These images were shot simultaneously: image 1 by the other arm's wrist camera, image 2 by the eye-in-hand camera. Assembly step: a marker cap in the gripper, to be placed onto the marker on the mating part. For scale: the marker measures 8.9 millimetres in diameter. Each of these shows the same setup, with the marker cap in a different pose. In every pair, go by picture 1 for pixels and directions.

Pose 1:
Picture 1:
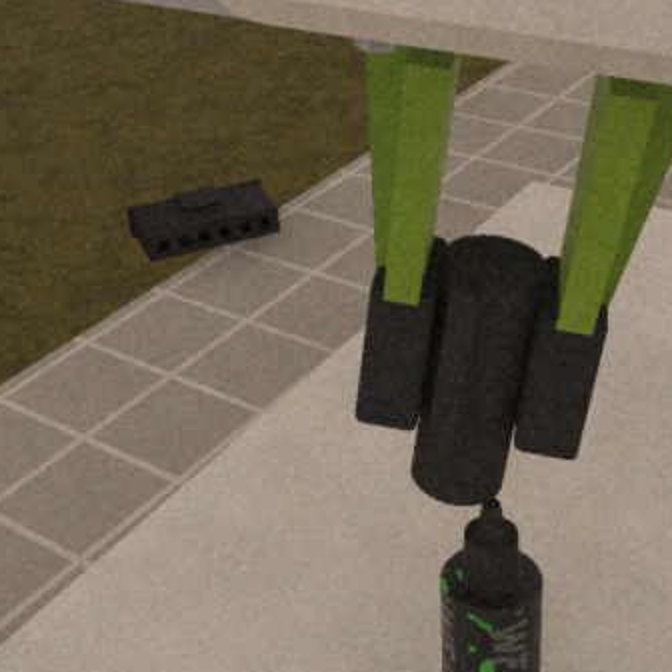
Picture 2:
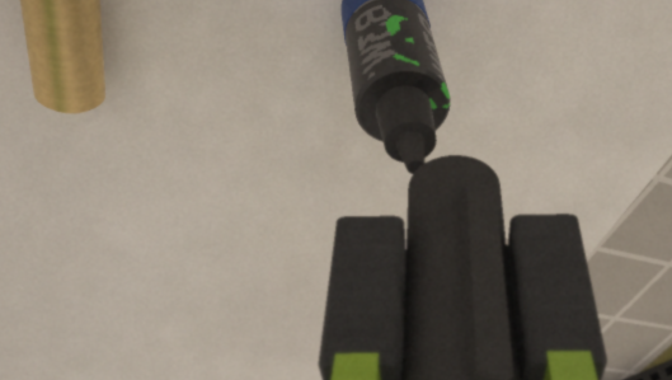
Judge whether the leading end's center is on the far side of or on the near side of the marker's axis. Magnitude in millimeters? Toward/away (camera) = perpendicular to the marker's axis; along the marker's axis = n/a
3.7 mm to the far side
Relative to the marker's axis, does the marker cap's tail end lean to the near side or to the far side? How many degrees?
0°
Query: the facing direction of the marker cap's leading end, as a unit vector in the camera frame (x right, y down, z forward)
[-0.09, 0.86, 0.51]

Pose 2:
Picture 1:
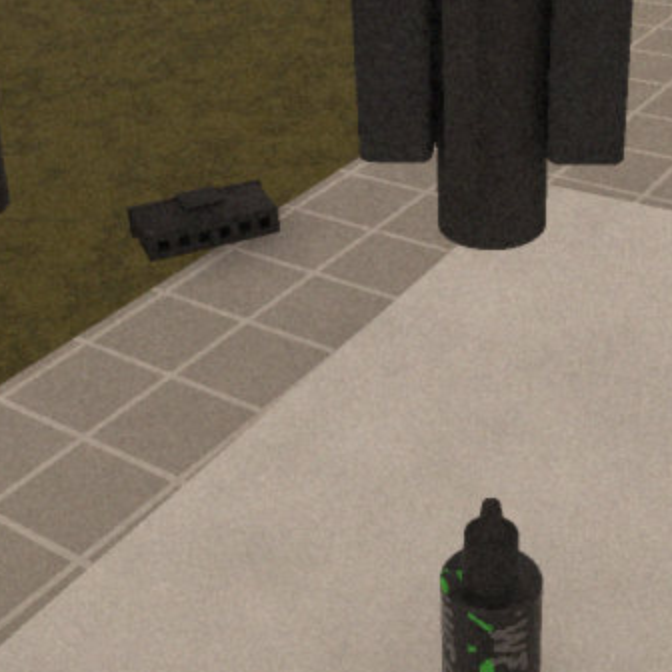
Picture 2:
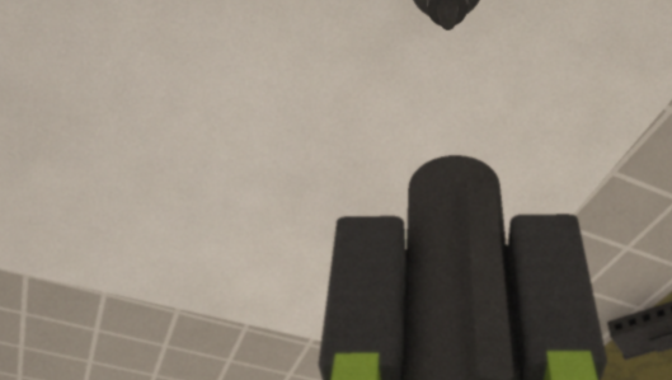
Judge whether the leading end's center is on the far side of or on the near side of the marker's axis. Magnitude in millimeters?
0.0 mm
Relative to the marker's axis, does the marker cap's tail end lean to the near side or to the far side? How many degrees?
0°
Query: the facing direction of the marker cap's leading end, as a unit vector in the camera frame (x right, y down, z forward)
[0.06, 0.87, 0.49]

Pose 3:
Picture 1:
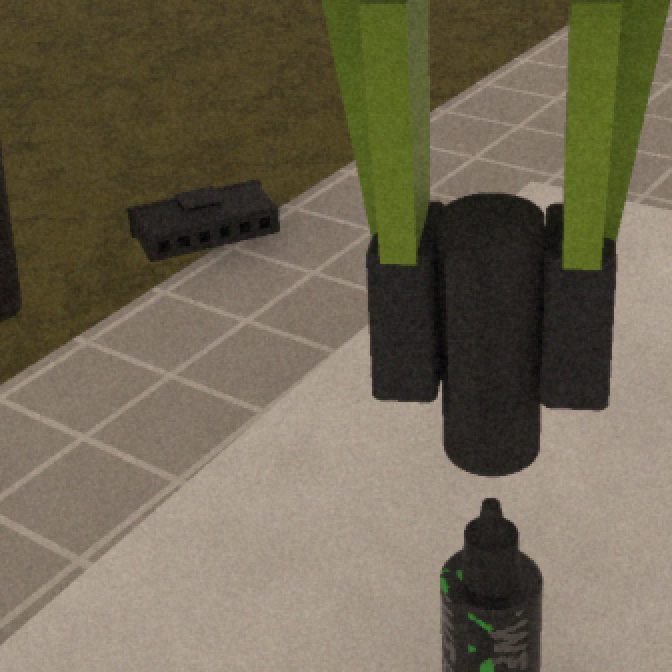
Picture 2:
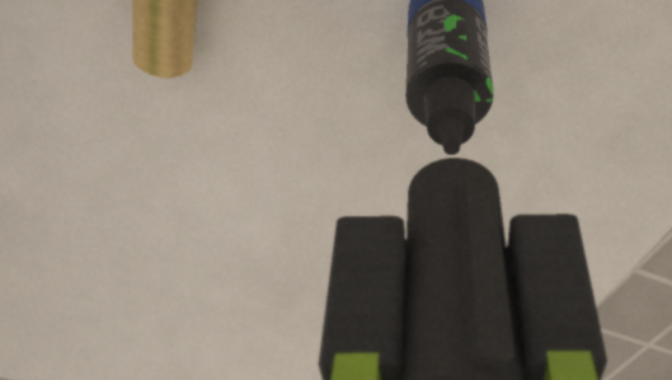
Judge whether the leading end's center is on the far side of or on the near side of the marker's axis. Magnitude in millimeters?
0.5 mm to the far side
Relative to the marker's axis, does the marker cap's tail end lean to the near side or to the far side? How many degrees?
3° to the near side
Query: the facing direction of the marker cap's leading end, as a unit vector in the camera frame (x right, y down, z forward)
[0.07, 0.84, 0.53]

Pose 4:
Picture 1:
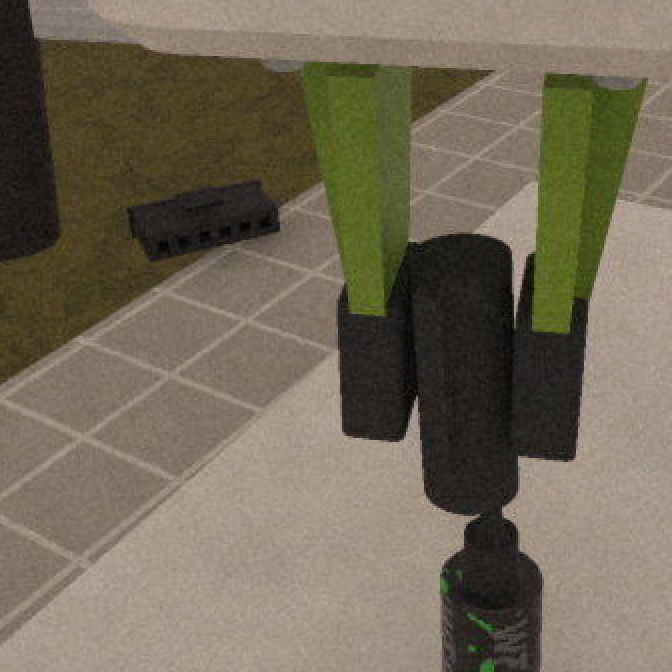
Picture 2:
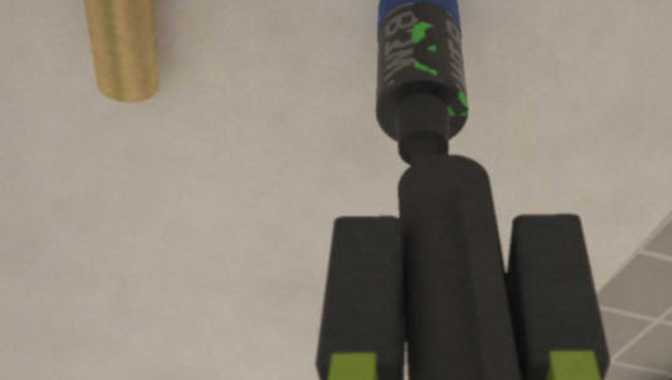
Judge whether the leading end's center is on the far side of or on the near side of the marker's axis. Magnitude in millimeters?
0.8 mm to the near side
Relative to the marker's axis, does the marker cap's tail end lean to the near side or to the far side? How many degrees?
2° to the far side
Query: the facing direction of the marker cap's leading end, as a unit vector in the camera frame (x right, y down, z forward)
[0.09, 0.89, 0.45]

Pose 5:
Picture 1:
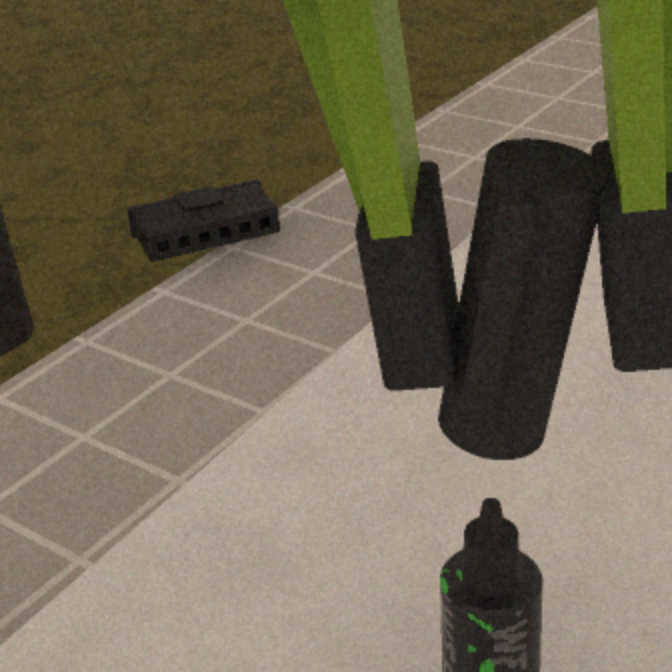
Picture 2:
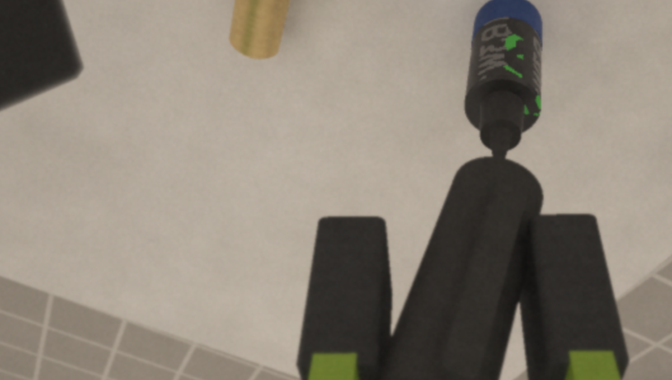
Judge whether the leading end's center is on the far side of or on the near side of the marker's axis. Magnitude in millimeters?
13.1 mm to the near side
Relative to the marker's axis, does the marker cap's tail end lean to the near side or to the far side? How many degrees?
1° to the near side
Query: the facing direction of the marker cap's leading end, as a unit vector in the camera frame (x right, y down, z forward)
[-0.10, 0.85, 0.51]

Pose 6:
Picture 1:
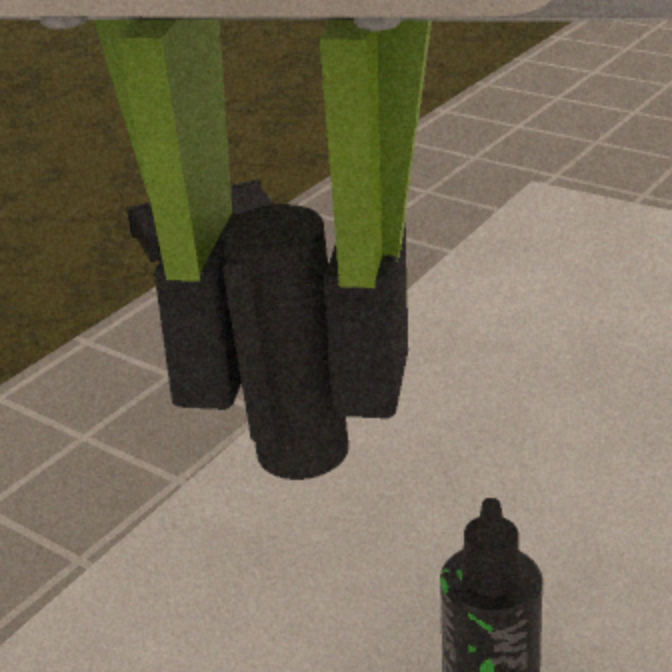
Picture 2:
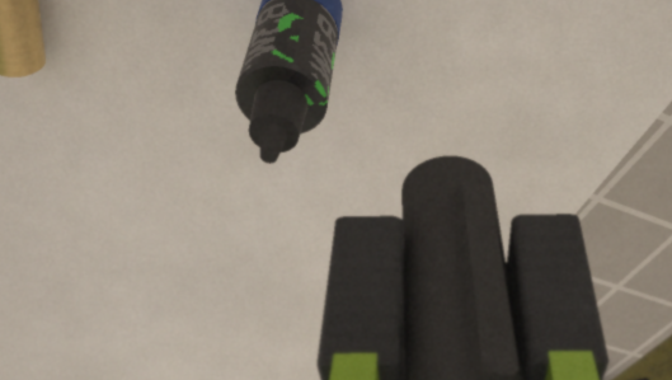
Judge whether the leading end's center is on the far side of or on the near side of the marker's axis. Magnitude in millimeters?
4.6 mm to the far side
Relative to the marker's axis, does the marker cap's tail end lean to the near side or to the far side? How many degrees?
1° to the near side
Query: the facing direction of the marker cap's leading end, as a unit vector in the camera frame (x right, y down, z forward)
[0.10, 0.86, 0.50]
